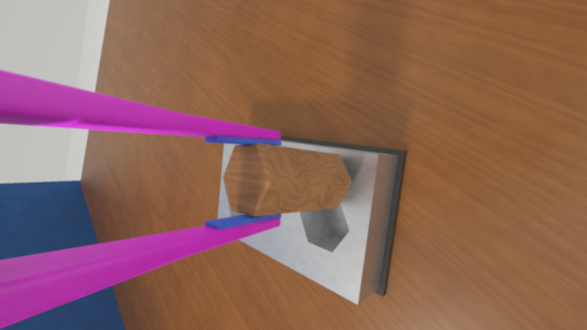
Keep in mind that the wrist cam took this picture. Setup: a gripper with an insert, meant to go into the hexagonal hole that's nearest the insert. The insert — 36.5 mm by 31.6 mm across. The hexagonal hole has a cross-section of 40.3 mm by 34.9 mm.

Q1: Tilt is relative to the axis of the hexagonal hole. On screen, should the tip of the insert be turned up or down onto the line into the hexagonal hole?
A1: up
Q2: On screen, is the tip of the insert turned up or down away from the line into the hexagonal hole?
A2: down
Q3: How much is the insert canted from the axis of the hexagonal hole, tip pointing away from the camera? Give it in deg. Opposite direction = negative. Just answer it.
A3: -1
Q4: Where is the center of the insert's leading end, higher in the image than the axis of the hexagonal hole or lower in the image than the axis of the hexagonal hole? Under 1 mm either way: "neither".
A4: higher
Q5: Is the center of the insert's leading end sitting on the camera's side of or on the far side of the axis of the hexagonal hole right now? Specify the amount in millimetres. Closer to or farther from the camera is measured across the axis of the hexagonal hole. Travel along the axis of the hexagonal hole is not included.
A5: camera's side, 15.0 mm
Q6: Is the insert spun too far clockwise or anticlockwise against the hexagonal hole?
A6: anticlockwise
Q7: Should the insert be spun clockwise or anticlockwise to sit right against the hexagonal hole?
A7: clockwise
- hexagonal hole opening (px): [322, 221]
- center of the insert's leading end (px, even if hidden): [327, 180]
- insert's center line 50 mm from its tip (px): [264, 179]
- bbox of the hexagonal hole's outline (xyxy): [300, 192, 348, 251]
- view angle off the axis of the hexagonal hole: 38°
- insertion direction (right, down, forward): [0.67, 0.00, 0.74]
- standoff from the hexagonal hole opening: 7.2 mm
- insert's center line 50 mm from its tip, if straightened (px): [266, 185]
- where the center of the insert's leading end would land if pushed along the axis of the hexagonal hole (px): [334, 179]
